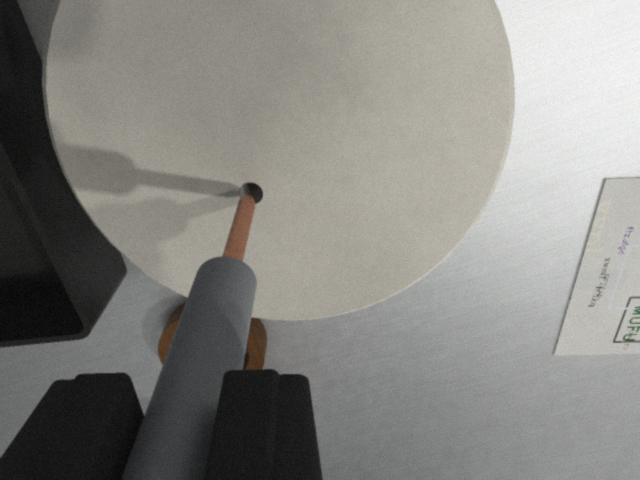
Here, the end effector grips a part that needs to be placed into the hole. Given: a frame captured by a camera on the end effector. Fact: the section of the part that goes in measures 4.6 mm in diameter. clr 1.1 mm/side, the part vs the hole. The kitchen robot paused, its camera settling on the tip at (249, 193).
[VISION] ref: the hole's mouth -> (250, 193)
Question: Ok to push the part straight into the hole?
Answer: Yes. It's lined up and straight, so slide it straight in.
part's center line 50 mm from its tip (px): (218, 310)
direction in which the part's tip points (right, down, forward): [-0.01, -0.52, 0.85]
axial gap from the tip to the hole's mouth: 0.2 mm
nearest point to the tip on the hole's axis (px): (250, 193)
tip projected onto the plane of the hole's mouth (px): (249, 193)
